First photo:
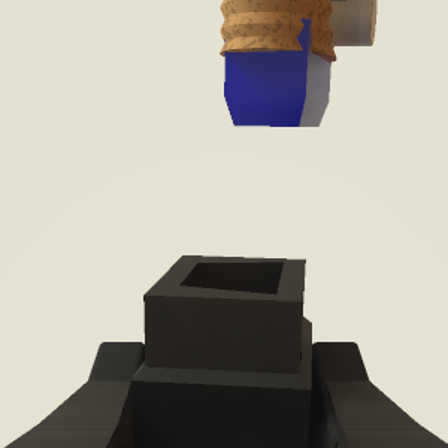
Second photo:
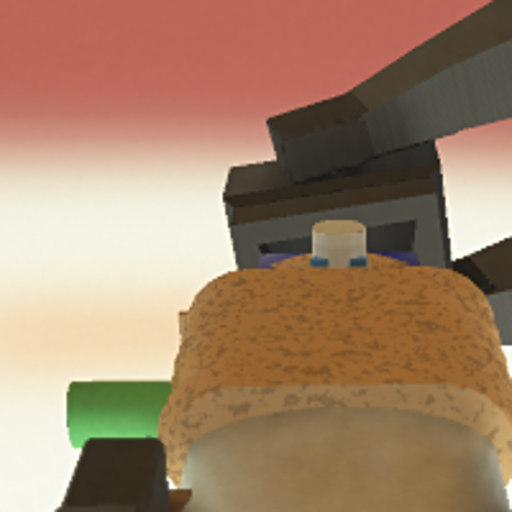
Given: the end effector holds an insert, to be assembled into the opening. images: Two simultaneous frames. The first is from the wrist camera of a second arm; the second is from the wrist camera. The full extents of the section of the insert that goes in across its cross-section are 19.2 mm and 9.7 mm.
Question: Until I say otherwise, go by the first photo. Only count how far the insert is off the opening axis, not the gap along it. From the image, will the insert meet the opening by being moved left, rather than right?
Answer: Yes

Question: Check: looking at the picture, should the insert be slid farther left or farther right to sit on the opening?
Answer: Farther left

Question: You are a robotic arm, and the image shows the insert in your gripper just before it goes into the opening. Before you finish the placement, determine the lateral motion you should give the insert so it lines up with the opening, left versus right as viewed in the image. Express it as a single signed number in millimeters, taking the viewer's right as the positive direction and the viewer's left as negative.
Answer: -4.8 mm
